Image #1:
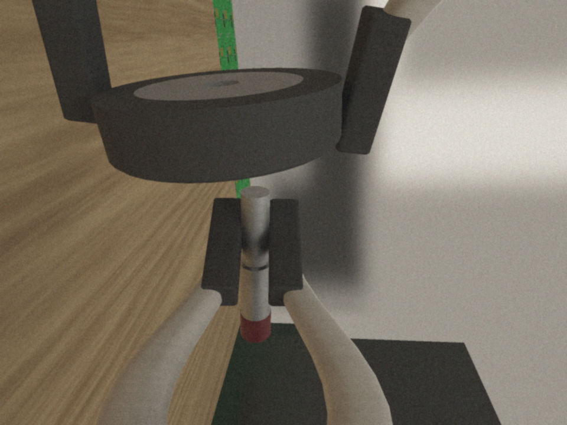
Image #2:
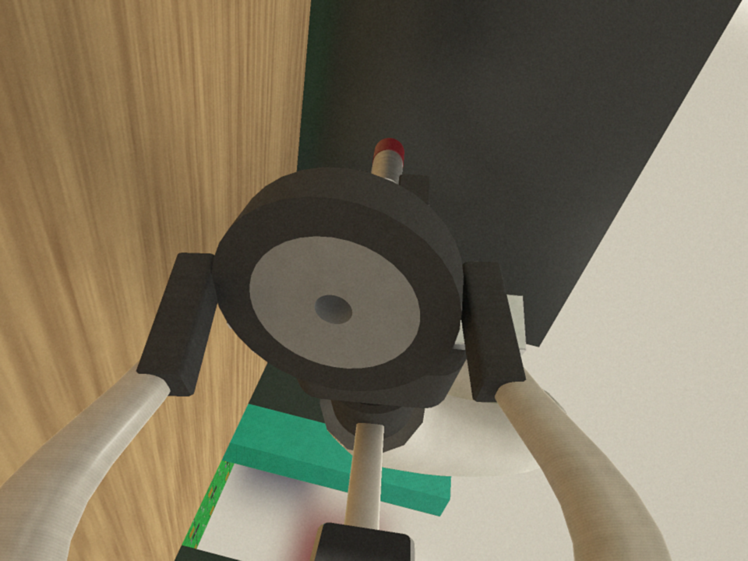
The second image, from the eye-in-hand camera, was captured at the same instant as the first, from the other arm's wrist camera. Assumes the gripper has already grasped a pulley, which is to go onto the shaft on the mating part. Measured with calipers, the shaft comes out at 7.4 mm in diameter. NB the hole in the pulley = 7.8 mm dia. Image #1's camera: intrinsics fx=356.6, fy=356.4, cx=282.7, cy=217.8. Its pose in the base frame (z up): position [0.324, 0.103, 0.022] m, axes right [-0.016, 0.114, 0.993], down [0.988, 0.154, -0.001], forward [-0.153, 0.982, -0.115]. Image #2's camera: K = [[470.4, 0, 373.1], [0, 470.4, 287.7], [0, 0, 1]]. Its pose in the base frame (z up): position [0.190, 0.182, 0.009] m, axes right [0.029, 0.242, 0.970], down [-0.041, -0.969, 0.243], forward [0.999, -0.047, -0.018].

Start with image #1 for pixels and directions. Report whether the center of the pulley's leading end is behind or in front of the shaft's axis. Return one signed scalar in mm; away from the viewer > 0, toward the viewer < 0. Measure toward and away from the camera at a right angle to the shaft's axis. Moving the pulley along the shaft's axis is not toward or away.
-1.1
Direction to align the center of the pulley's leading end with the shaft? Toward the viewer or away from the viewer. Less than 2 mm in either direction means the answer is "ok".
ok
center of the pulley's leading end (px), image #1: x=228, y=140
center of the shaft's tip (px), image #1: x=255, y=191
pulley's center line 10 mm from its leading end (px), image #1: x=222, y=94
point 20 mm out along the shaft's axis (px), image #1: x=255, y=110
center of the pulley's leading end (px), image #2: x=346, y=273
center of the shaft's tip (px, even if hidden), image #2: x=378, y=235
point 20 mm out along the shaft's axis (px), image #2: x=371, y=289
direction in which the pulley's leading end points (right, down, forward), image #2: [0.17, -0.63, 0.76]
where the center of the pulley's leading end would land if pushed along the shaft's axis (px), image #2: x=353, y=239
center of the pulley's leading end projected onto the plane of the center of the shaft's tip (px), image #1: x=230, y=193
